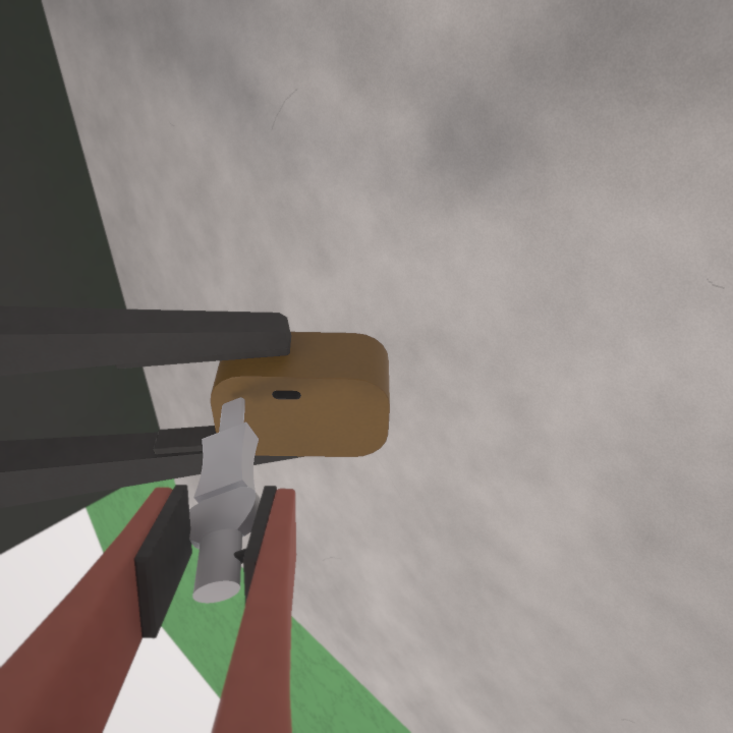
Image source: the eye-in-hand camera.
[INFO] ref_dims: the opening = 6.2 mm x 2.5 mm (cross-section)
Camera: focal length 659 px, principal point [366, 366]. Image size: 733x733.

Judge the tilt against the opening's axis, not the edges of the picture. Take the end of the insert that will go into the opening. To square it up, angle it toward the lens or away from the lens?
Toward the lens
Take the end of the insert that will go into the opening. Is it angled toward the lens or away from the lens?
Away from the lens
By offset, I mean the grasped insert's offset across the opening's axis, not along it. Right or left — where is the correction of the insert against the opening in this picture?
Right
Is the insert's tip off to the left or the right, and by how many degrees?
The left, 5°
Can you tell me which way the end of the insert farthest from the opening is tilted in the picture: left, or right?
Right
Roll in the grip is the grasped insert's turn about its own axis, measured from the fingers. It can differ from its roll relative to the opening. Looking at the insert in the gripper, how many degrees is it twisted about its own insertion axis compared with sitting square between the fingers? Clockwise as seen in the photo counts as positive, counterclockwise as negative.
-23°
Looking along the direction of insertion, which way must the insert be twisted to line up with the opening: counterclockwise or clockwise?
clockwise
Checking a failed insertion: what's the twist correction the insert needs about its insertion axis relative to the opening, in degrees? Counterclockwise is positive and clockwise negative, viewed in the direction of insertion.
-23°
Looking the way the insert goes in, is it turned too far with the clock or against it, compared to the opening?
Against it
